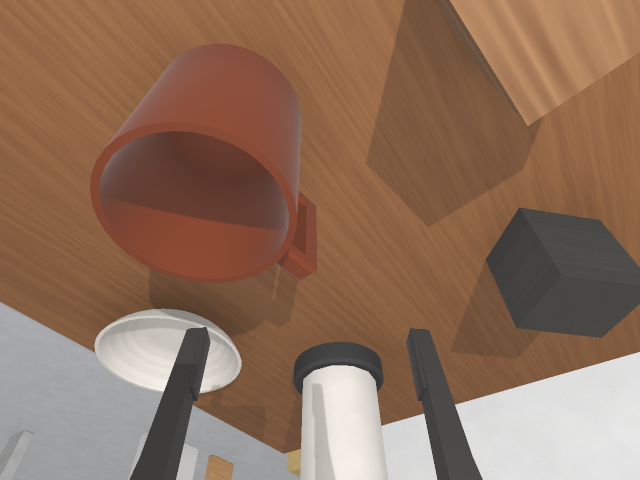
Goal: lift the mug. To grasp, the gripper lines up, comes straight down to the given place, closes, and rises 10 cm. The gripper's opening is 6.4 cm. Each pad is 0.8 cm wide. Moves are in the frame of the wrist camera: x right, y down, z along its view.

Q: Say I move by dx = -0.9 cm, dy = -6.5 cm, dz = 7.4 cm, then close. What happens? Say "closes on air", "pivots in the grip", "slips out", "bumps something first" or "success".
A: success

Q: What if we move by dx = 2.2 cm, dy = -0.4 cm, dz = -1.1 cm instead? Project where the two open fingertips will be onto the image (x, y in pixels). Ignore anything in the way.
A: [273, 329] and [489, 330]

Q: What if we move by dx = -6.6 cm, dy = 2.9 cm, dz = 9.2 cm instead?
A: [134, 347] and [251, 347]

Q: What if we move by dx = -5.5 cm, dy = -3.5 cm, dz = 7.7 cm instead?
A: [142, 231] and [268, 232]

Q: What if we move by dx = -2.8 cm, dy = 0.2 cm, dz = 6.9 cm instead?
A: [190, 305] and [320, 306]

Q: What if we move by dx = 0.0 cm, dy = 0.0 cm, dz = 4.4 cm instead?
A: [237, 310] and [385, 311]

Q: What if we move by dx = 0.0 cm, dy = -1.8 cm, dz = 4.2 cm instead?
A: [236, 269] and [386, 270]

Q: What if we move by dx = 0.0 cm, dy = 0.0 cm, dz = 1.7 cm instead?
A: [221, 323] and [397, 324]

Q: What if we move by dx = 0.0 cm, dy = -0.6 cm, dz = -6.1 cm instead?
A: [110, 383] and [484, 383]
